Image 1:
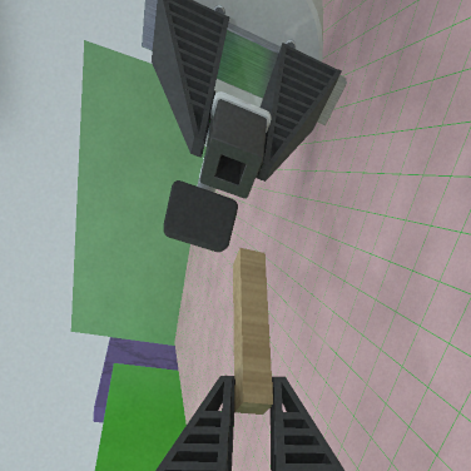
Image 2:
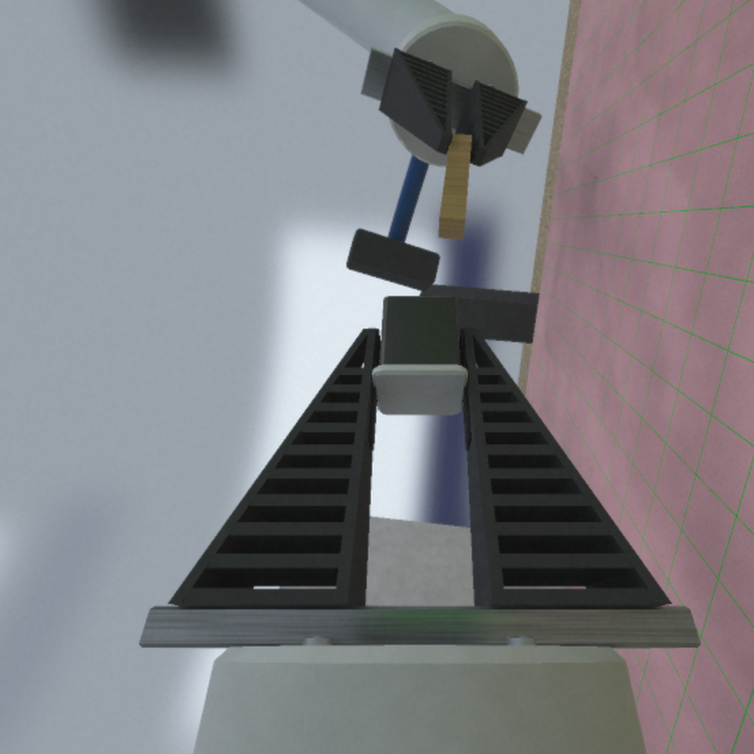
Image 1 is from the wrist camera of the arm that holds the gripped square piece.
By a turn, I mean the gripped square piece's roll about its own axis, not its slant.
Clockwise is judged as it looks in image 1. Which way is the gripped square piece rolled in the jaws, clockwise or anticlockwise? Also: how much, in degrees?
clockwise, 18°

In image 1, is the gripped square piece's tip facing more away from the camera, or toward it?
away

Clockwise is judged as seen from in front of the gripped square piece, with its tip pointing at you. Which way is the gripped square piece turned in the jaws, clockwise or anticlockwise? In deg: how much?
anticlockwise, 18°
